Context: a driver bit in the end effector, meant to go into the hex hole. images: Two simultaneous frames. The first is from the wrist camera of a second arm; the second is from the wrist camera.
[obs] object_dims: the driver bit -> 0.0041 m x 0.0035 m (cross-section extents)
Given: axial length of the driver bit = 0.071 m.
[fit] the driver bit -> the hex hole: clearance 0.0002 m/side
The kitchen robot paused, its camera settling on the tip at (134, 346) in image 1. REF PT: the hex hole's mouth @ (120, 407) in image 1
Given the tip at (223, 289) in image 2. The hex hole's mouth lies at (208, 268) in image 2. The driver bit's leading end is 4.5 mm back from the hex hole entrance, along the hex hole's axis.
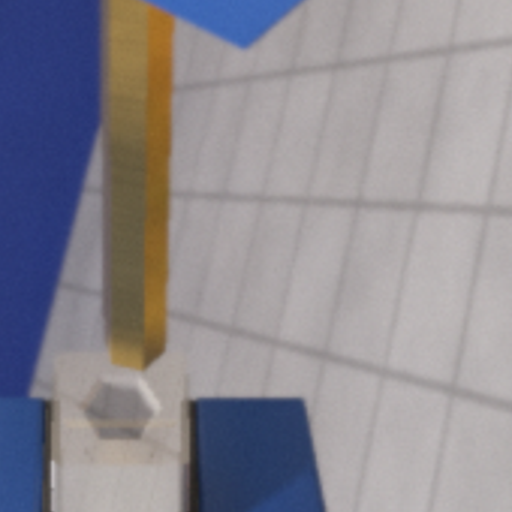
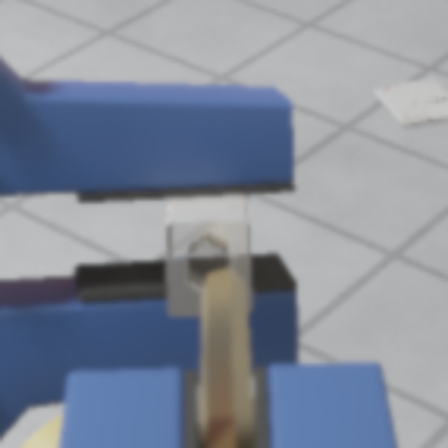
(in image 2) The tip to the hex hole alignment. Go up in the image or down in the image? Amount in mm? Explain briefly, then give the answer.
Tip at (223, 289), hex hole at (208, 268)
Gap along the axis ≈ 4.5 mm
Pushed straight in, it lands at (223, 277)
Its miss has a component of 9.3 px down in the image
Scale that way ≈ 10.87 px/mm
Offset = 9.3 / 10.87 = 0.9 mm
Answer: up, 0.9 mm

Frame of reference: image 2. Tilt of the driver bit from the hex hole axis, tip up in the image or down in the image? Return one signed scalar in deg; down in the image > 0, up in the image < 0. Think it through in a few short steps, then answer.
Tip at (223, 289)
30 mm back along its center line: (226, 385)
If it were straight, that would be at (226, 385)
The difference has a component of 0.0 px down in the image
At about 13.5 px/mm, that's 0.0 / 13.5 = 0.0 mm
Its tail end leans asin(0.0 / 30) = 0° that way
Answer: 0

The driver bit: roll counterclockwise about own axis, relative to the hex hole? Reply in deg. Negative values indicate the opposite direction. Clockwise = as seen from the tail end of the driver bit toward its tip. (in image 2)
-15
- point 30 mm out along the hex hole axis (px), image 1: (120, 82)
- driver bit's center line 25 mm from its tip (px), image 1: (136, 70)
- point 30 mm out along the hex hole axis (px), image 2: (207, 357)
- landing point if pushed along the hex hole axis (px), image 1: (134, 388)
